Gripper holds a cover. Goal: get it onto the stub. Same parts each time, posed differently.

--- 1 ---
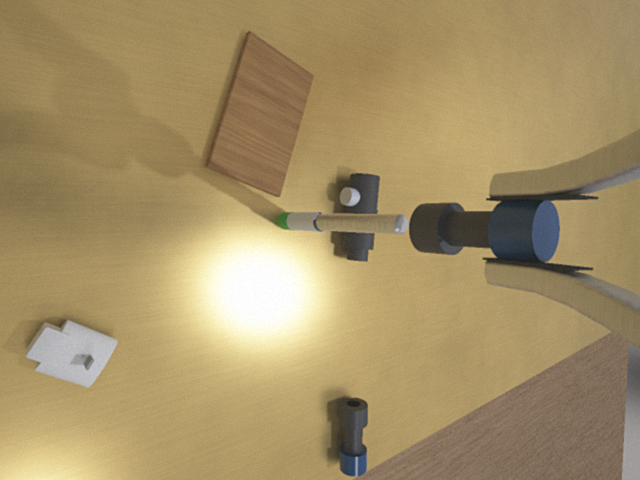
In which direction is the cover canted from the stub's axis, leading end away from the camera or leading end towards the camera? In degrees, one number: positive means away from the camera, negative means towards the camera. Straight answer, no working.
0
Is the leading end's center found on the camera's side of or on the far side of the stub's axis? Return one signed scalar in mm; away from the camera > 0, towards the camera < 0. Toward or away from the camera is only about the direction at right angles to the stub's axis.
-1.8
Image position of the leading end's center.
x=424, y=228
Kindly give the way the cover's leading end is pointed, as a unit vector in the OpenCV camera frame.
[-0.61, -0.05, 0.79]

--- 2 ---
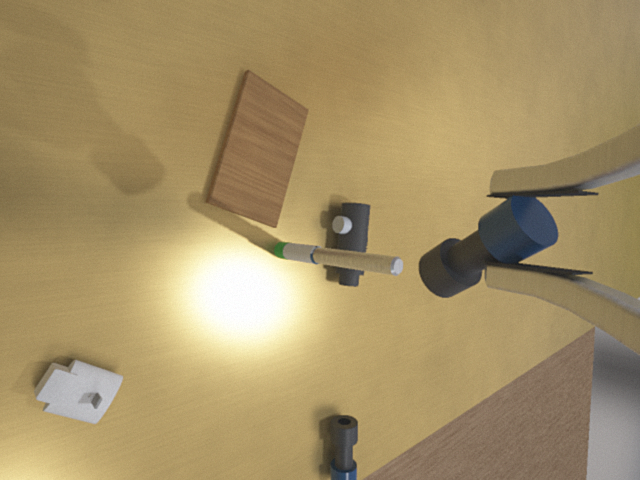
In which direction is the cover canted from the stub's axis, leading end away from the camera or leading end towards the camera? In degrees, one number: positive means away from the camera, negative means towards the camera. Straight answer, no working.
+18
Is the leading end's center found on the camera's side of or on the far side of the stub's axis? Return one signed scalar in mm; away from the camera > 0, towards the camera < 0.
-6.0
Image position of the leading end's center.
x=438, y=274
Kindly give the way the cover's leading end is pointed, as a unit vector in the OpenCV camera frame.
[-0.41, 0.45, 0.79]

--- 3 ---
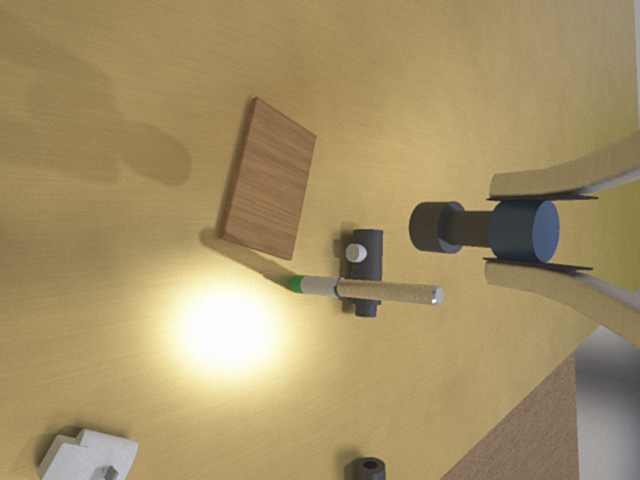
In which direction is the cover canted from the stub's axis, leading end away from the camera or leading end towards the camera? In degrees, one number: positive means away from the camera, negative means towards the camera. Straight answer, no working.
+6
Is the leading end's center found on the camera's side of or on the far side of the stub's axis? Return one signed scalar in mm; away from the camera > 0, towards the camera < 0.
-14.8
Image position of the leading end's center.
x=424, y=226
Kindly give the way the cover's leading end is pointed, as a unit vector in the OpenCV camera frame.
[-0.62, -0.06, 0.79]

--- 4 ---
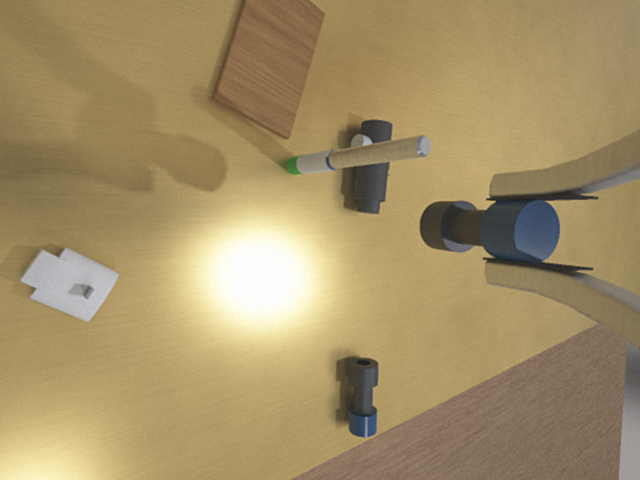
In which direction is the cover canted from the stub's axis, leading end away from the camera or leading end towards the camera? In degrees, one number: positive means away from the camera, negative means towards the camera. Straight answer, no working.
+16
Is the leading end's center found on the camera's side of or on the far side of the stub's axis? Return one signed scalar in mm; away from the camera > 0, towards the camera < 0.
+3.6
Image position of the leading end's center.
x=438, y=225
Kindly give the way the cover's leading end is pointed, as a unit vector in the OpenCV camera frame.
[-0.37, -0.08, 0.92]
